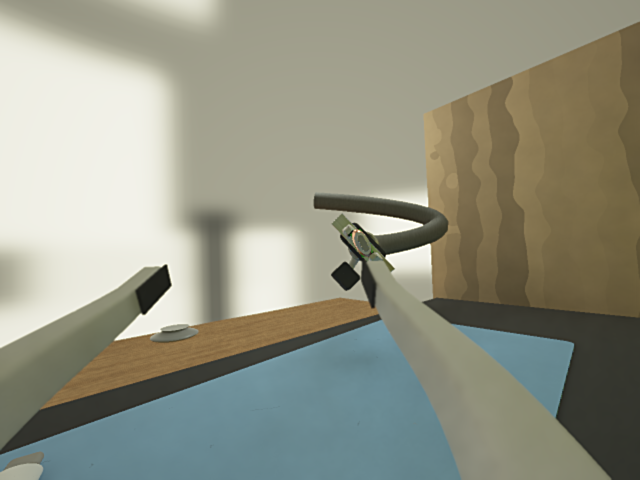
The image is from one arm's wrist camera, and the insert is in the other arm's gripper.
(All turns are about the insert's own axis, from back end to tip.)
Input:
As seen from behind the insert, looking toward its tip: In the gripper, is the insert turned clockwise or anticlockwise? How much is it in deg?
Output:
anticlockwise, 15°
